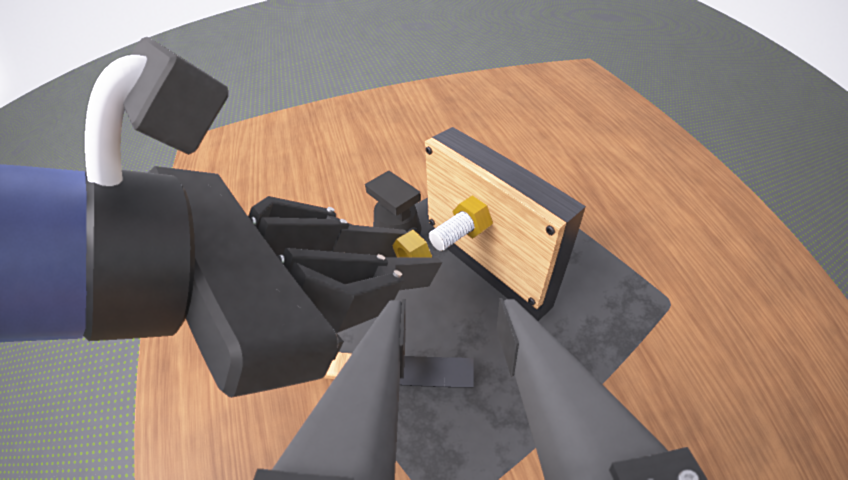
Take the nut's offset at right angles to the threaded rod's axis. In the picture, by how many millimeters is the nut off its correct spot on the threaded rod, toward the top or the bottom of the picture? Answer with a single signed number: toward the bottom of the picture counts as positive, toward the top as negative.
-2 mm
